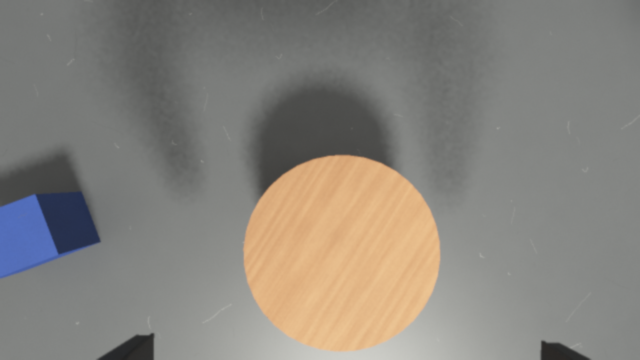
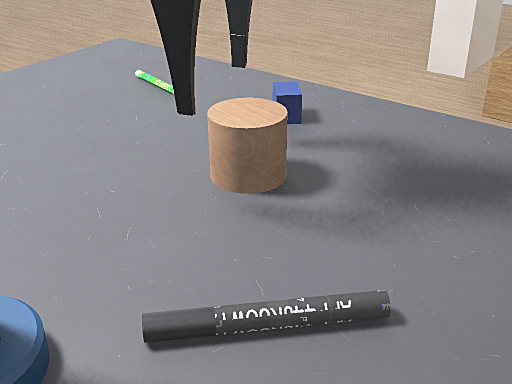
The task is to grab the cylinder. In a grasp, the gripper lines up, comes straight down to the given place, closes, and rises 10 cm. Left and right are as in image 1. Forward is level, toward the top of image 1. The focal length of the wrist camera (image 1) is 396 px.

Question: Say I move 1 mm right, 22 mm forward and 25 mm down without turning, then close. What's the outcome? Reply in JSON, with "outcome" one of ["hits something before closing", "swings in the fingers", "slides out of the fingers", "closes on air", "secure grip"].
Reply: {"outcome": "secure grip"}

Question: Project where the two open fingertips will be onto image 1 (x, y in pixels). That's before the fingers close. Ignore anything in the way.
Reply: (185, 256) and (501, 263)

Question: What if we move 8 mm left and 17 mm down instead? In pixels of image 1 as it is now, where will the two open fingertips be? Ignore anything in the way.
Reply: (149, 331) and (485, 338)

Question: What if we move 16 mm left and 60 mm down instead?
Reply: (173, 292) and (424, 297)

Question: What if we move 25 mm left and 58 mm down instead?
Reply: (149, 293) and (403, 298)
